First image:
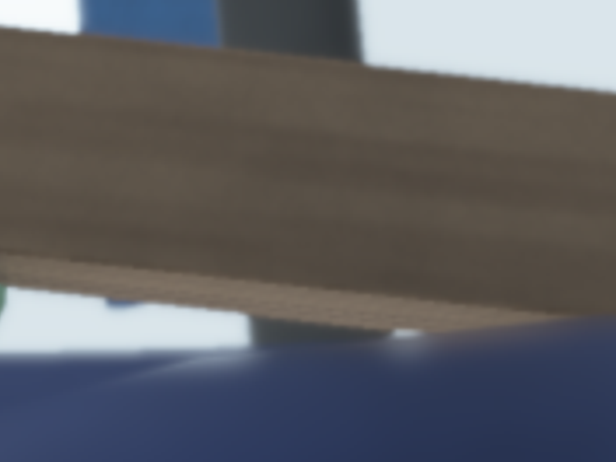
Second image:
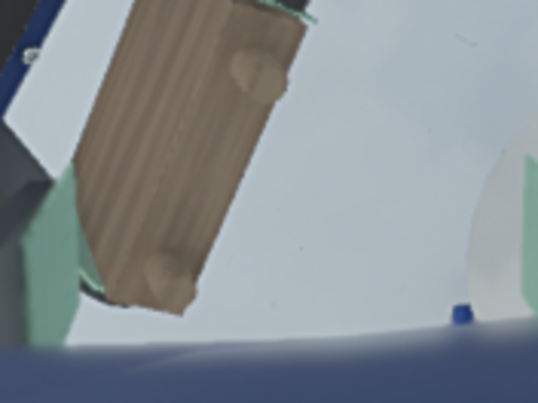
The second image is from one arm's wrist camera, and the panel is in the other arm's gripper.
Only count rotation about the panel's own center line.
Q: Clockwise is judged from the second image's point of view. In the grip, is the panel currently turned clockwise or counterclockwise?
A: counterclockwise
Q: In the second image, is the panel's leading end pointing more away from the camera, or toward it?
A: toward
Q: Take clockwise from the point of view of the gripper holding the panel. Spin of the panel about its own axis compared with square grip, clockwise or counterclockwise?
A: clockwise
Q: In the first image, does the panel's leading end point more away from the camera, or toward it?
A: away
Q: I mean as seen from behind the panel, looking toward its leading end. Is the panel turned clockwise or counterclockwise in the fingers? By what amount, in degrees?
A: clockwise, 8°
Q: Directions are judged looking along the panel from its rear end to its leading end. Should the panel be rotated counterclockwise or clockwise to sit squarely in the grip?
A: counterclockwise
